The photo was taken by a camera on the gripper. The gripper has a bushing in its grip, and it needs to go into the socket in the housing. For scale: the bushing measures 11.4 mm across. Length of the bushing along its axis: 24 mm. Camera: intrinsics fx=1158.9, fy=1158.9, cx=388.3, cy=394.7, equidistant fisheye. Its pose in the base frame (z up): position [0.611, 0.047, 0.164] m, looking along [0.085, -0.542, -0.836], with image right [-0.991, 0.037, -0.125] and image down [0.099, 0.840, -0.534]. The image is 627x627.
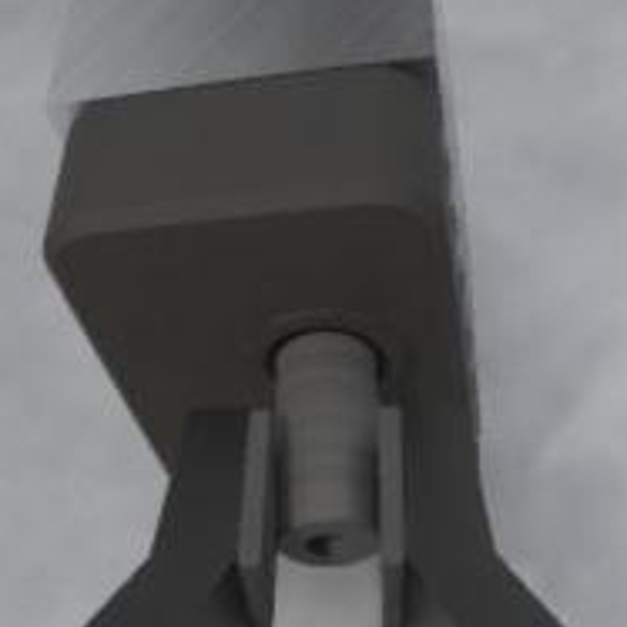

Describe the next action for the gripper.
It's lined up and straight, so guide it straight in.
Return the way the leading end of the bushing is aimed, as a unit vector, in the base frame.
[0.01, -1.00, -0.03]
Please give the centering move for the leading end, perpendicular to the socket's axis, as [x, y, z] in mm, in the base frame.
[0.1, 0.0, -1.0]
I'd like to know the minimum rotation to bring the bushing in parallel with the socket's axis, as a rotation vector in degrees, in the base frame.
[-1, 0, -2]
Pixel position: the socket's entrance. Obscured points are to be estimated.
(325, 364)
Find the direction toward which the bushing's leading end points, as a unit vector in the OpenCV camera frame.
[-0.04, -0.82, 0.56]
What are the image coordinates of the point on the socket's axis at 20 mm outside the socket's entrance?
(323, 516)
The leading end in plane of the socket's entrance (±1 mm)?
yes
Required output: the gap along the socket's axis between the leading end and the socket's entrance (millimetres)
0
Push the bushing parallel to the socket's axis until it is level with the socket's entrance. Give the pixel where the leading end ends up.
(325, 359)
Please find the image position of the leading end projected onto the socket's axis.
(325, 367)
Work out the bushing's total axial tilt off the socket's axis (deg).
2
